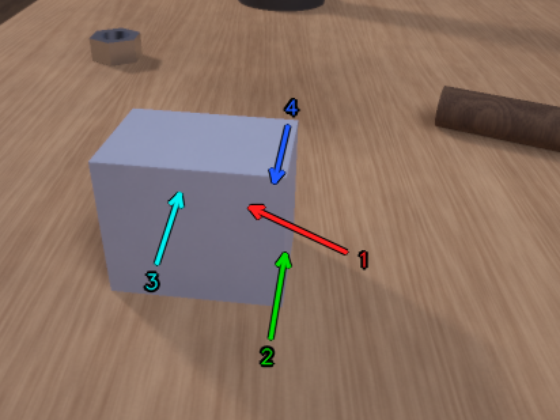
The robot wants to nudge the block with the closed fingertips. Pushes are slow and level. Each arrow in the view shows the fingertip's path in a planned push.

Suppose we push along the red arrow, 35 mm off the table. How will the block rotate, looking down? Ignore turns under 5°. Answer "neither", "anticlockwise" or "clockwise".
neither
